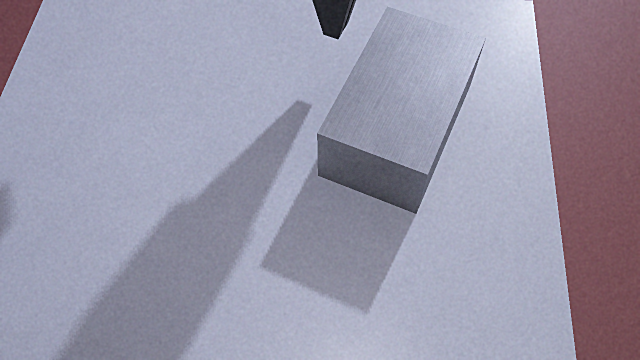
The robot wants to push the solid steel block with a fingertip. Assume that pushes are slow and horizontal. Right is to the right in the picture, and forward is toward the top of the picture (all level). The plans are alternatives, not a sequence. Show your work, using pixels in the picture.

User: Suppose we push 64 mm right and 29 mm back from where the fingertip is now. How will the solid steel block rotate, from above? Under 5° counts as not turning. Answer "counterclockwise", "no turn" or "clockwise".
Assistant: Center of mass: [401, 107]
Path: [335, 29] to [448, 66]
Looking along the push, its line passes 31 mm left of the center of mass.
Pushing on the left turns it clockwise.
Answer: clockwise

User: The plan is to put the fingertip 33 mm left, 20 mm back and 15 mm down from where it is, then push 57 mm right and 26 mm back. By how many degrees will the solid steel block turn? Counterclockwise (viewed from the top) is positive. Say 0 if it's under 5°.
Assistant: Center of mass: [401, 107]
Path: [281, 72] to [377, 106]
Looking along the push, its line passes 1 mm right of the center of mass.
That leaves almost no lever to turn it.
Answer: 0

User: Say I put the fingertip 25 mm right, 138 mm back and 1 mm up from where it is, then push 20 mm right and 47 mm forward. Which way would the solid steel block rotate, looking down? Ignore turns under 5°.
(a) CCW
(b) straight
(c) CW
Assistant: Center of mass: [401, 107]
Path: [392, 239] to [425, 156]
Looking along the push, its line passes 24 mm right of the center of mass.
Pushing on the right turns it counterclockwise.
Answer: a
